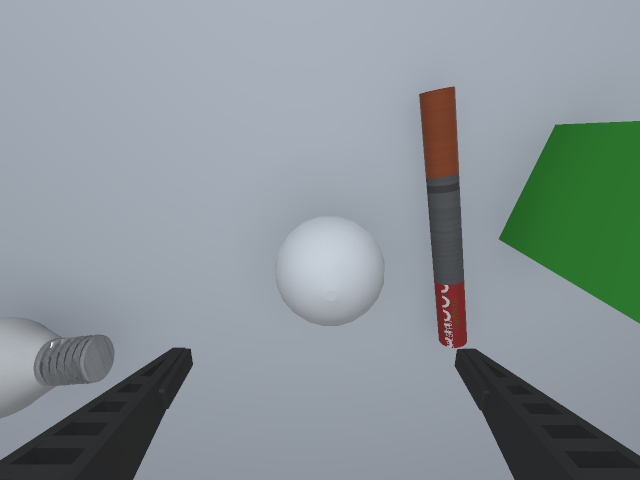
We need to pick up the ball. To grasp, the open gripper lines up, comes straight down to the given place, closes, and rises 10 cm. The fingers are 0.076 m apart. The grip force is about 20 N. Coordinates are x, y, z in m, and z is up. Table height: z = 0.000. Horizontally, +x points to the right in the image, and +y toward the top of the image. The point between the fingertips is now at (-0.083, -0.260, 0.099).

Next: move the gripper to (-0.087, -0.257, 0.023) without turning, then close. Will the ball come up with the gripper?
Yes.

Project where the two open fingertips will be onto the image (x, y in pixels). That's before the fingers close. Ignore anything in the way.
(241, 255) and (391, 255)

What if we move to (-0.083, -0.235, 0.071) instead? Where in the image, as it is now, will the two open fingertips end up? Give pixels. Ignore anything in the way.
(214, 244) and (433, 244)

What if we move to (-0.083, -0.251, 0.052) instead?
(232, 266) and (414, 266)

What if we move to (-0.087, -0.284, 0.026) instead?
(244, 305) and (389, 305)

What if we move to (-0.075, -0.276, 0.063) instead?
(249, 333) and (435, 334)

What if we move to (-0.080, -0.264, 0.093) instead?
(209, 357) and (455, 357)

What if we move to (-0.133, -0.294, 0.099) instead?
(52, 445) and (286, 446)
